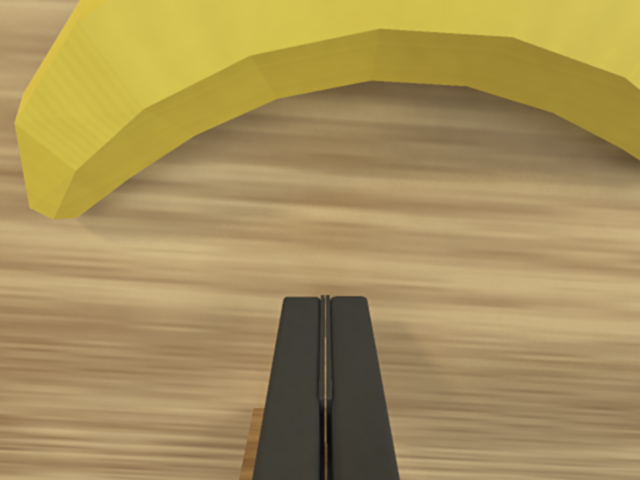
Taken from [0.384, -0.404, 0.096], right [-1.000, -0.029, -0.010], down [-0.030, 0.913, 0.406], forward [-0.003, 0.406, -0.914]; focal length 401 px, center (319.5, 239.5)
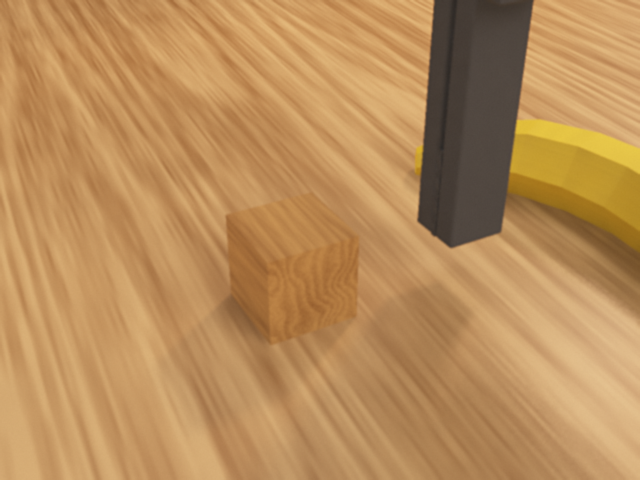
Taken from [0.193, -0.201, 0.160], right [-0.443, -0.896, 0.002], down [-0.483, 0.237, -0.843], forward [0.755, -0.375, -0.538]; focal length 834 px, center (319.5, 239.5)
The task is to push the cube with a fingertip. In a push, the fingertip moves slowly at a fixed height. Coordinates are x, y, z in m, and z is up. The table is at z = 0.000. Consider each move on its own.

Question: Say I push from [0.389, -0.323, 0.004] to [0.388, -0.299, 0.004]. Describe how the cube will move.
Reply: It slides along with almost no turn.

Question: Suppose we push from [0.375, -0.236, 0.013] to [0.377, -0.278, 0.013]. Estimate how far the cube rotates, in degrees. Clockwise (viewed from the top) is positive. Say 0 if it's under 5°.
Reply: -10

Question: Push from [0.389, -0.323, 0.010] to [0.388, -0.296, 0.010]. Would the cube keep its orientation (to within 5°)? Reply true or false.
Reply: true

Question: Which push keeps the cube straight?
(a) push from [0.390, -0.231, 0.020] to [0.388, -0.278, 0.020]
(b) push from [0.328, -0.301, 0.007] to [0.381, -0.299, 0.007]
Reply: (a)
